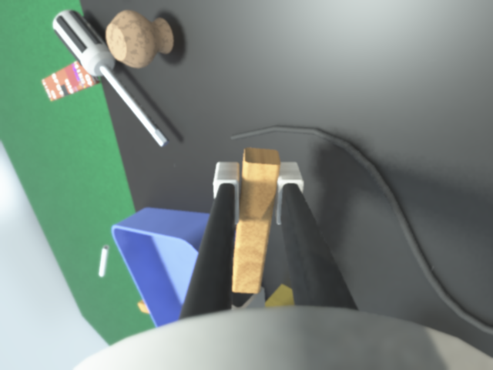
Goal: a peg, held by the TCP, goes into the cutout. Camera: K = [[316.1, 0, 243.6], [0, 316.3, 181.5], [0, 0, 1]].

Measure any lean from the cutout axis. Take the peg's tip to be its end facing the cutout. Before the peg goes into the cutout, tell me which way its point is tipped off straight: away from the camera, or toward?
Away
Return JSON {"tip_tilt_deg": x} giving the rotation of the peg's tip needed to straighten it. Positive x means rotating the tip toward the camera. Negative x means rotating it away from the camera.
{"tip_tilt_deg": 2}
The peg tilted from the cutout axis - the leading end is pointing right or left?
Left
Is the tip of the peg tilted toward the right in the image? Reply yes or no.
no
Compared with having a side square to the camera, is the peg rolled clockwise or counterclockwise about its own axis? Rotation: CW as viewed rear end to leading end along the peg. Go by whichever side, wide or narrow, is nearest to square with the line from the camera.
Counterclockwise
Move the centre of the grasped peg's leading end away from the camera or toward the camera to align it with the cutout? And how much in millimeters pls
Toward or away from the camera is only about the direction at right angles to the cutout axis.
3.1 mm toward
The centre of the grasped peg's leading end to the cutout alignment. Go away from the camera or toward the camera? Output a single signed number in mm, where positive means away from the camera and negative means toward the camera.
-3.1
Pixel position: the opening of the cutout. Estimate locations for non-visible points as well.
(237, 291)
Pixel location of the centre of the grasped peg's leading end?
(245, 281)
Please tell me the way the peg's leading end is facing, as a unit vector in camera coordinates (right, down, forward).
[-0.09, 0.86, 0.51]
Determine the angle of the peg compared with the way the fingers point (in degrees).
88
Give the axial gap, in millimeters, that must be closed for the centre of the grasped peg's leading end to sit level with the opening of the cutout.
2.5 mm
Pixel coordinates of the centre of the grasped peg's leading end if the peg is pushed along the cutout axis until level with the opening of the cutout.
(246, 285)
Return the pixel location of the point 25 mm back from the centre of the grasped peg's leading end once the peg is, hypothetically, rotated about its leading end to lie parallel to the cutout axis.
(241, 239)
